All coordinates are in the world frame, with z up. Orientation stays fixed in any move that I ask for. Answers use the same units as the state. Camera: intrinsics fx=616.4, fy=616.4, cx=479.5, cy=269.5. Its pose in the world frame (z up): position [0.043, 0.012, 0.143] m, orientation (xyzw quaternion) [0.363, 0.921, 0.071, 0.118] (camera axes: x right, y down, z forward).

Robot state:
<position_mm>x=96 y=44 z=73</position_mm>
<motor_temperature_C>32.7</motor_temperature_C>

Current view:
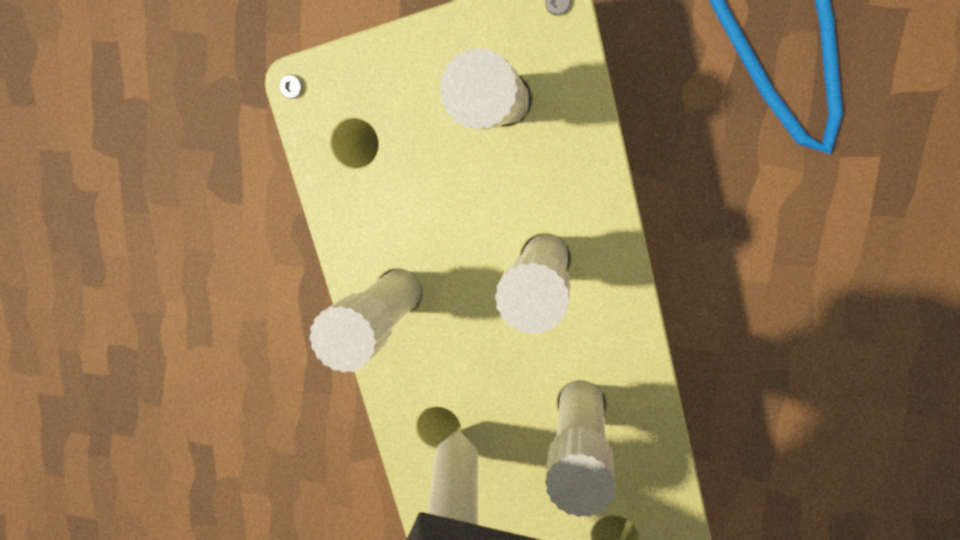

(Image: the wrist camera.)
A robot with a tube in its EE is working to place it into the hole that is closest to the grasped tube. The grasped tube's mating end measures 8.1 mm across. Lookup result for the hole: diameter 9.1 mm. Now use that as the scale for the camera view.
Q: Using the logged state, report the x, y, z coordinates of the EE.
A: x=96 y=44 z=73
